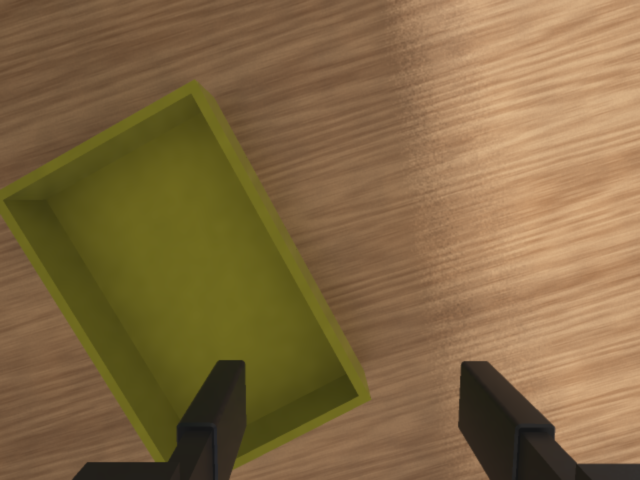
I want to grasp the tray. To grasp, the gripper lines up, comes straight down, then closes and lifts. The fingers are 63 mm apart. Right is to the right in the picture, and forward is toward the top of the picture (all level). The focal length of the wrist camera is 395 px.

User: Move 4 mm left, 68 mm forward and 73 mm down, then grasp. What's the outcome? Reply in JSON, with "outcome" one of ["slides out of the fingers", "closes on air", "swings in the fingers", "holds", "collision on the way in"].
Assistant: {"outcome": "collision on the way in"}

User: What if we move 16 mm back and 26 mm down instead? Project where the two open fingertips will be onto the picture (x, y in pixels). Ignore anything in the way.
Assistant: (260, 401) and (432, 402)

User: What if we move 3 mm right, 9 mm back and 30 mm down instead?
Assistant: (270, 377) and (438, 377)

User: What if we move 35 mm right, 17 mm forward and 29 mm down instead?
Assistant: (356, 311) and (529, 311)

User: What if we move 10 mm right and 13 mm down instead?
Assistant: (282, 375) and (474, 375)

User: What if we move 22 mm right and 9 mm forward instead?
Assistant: (322, 364) and (536, 364)
